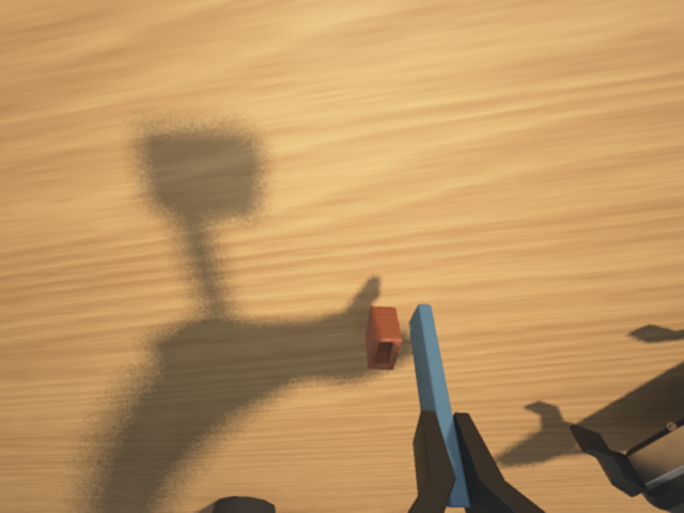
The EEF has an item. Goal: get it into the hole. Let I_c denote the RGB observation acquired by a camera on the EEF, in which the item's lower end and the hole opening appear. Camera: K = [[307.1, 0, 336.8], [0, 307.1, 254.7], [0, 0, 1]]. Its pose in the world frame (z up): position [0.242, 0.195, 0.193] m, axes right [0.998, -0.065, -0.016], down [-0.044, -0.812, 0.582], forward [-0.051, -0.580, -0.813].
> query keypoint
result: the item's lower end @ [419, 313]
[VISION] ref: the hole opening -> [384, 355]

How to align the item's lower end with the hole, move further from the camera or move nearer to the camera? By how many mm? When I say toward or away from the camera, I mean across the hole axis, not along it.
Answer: further, 35.3 mm
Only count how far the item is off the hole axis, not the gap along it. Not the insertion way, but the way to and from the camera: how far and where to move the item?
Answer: 35.3 mm farther from the camera
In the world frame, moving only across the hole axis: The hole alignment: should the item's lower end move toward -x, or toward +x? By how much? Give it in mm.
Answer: -x, 10.6 mm
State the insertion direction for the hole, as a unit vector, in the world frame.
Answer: [0.00, 0.00, -1.00]
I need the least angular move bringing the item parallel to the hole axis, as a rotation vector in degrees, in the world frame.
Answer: [-15, 1, 0]
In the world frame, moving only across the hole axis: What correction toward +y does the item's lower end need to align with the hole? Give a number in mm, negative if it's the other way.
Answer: -37.6
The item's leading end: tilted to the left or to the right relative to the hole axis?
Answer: right
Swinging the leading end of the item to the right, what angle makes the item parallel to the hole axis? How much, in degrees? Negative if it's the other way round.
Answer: -4
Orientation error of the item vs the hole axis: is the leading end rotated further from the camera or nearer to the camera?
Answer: nearer
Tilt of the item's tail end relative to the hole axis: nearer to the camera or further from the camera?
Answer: further
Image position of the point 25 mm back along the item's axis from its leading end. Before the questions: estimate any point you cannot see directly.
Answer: [431, 386]
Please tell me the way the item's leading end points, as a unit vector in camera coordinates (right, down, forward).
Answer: [0.02, -0.78, 0.63]
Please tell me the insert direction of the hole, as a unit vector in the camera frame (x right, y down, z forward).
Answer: [0.02, -0.58, 0.81]
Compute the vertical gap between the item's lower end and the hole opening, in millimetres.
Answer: 10.2 mm
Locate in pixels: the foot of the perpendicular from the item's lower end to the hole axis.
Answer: [386, 375]
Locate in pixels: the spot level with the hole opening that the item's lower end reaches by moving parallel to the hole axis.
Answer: [413, 294]
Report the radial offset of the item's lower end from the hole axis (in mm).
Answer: 39.0 mm
